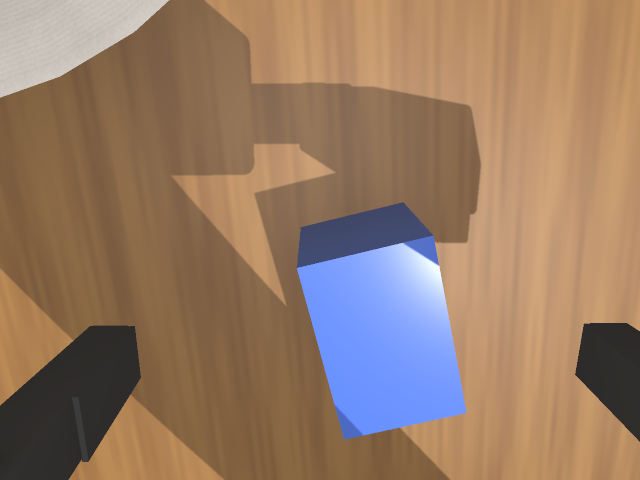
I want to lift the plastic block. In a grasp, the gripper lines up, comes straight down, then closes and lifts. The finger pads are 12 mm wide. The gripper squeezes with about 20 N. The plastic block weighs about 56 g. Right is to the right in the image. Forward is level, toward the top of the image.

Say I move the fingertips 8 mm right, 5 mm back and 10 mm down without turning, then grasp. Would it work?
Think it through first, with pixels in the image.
Open fingertips: [187, 350] and [584, 348]
Their height above the table: 43 mm
Way in: clear.
Between the pads: nothing. They close 5 mm short of it.
Answer: No

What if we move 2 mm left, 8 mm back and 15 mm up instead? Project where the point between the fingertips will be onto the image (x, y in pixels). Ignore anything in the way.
[358, 429]
